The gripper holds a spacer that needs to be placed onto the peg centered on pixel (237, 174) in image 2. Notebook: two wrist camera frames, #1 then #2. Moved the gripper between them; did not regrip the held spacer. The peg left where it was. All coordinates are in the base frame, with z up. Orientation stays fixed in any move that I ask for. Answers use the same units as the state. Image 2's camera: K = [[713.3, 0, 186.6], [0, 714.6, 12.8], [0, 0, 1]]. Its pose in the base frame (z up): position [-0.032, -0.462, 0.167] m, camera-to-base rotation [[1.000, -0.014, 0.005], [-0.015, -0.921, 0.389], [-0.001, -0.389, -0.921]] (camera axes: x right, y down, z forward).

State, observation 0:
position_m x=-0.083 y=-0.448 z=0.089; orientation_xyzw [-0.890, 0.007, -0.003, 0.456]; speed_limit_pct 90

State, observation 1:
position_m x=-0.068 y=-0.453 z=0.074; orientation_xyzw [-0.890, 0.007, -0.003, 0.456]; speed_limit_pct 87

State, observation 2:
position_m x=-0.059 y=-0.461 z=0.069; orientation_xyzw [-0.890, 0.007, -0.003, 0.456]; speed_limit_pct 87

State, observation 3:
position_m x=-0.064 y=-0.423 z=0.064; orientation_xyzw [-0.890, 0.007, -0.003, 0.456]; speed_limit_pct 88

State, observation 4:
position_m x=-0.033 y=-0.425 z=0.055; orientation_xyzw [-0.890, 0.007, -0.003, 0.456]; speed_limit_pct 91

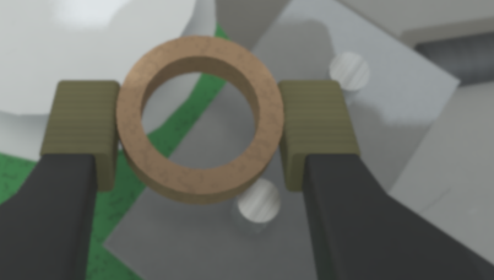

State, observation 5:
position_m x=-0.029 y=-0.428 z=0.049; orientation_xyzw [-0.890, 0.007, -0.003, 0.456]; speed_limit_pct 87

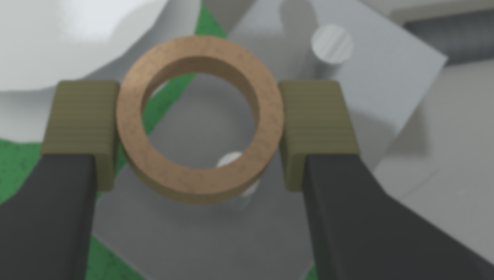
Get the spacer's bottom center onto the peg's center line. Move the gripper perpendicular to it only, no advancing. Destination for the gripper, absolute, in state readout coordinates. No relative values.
x=-0.023 y=-0.436 z=0.049

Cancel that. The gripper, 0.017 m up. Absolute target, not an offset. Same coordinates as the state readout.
x=-0.029 y=-0.428 z=0.066

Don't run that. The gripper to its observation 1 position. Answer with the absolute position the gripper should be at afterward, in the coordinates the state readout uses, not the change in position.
x=-0.068 y=-0.453 z=0.074

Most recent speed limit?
87%
